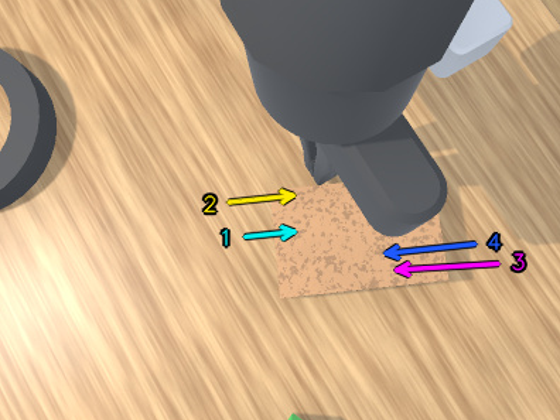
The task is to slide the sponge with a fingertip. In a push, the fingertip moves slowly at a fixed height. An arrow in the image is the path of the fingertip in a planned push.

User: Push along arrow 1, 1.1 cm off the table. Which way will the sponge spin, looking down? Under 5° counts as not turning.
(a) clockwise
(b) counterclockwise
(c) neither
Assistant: c
